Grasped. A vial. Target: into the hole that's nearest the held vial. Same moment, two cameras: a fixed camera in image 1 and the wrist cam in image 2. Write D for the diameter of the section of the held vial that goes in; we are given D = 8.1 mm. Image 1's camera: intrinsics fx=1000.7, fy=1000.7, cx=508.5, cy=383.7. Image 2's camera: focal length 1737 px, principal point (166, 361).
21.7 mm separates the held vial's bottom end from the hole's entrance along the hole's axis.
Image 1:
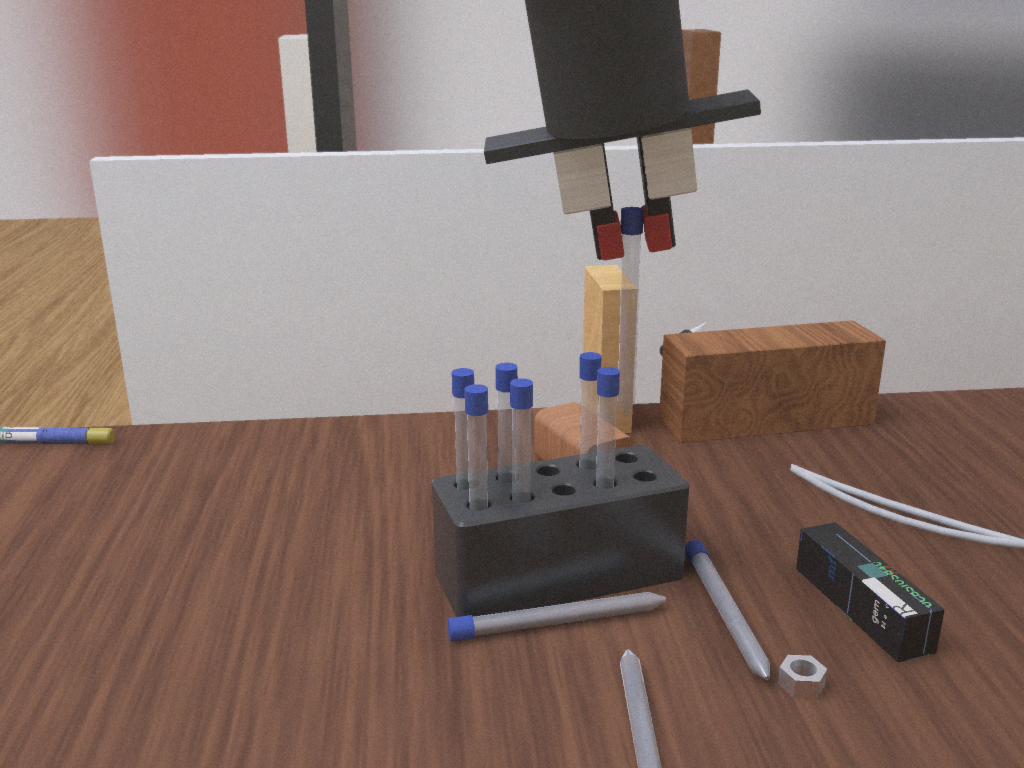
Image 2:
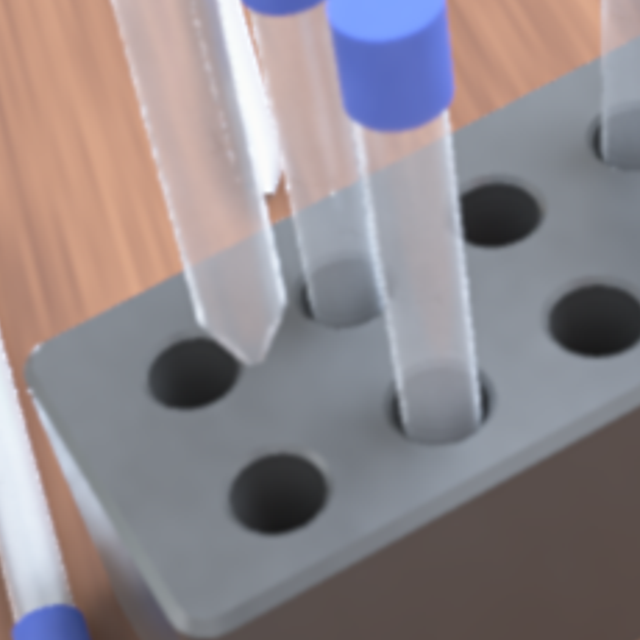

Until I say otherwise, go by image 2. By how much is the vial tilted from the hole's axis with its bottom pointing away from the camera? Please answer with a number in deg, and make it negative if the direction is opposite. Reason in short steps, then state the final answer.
If it were straight, the vial would be seen about 41° from end-on
It's seen about 41° from end-on
Its top leans 41 - 41 = 0°
Answer: 0

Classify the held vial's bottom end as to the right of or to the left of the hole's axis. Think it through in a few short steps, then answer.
Bottom at (253, 356), hole at (276, 489)
Gap along the axis ≈ 21.7 mm
Pushed straight in, it lands at (287, 487)
Its miss has a component of 10.4 px to the right
Scale that way ≈ 9.57 px/mm
Offset = 10.4 / 9.57 = 1.1 mm
Answer: right

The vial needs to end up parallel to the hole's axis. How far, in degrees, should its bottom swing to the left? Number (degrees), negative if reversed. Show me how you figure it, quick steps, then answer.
Bottom at (253, 356)
30 mm back along its center line: (196, 124)
If it were straight, that would be at (193, 125)
The difference has a component of 3.4 px to the right
At about 12.18 px/mm, that's 3.4 / 12.18 = 0.3 mm
Its top leans asin(0.3 / 30) = 1° that way, so its bottom points to the left
Answer: -1

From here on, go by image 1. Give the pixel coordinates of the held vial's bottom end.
(625, 415)

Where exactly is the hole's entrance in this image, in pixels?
(626, 457)

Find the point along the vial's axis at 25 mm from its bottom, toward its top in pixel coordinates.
(627, 365)

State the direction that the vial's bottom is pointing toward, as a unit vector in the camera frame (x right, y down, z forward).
[0.02, 0.93, 0.38]

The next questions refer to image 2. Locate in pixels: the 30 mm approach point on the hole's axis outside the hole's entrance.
(226, 301)

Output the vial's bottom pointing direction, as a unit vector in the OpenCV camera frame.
[0.19, 0.63, 0.75]

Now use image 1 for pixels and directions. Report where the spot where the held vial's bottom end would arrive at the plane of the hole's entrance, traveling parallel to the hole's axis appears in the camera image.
(624, 457)
